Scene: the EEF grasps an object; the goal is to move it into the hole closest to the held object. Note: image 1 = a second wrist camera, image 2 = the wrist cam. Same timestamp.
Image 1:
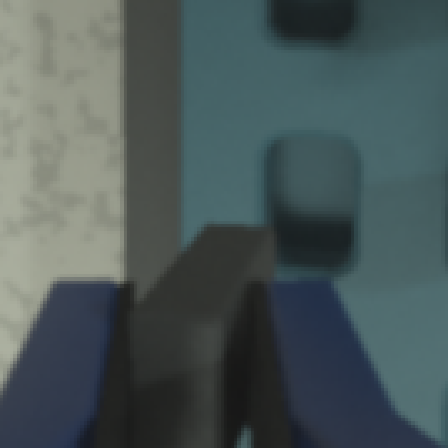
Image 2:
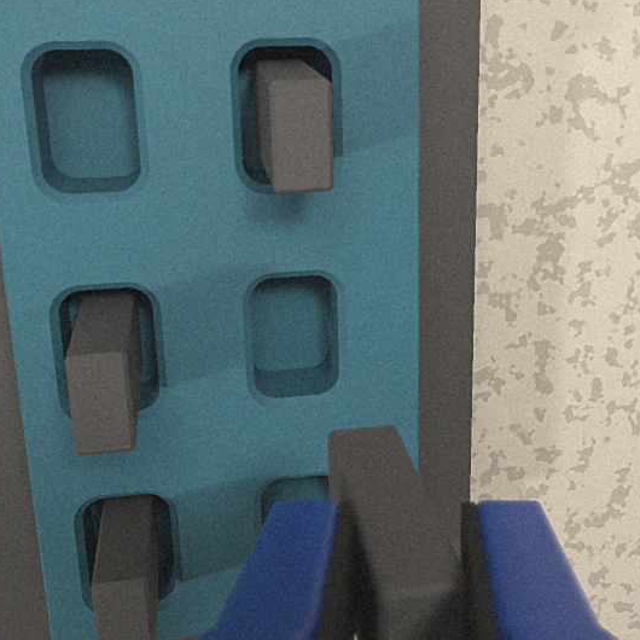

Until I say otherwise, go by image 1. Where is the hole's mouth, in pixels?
[307, 205]

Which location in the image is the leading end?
[239, 289]

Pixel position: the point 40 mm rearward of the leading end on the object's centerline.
[173, 403]

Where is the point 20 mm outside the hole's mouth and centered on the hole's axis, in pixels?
[295, 229]

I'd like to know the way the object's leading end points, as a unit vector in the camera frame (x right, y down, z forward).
[0.21, -0.07, 0.97]

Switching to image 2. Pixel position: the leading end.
[362, 482]

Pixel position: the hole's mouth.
[296, 340]

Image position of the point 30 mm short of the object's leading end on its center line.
[406, 605]

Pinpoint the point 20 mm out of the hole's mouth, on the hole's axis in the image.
[308, 378]

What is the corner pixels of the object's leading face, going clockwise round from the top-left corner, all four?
[331, 432], [391, 427], [391, 530], [334, 537]

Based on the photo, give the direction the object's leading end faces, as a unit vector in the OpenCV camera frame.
[-0.21, -0.30, 0.93]

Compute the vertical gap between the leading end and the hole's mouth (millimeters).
58.5 mm

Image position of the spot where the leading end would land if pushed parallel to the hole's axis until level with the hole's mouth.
[312, 342]

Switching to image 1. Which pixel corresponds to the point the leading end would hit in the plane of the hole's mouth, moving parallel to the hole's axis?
[291, 200]

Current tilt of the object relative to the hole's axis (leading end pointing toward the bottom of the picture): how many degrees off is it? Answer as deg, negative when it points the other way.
0

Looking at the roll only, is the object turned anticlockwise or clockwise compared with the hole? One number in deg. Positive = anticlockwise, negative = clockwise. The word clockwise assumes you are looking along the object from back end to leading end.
0
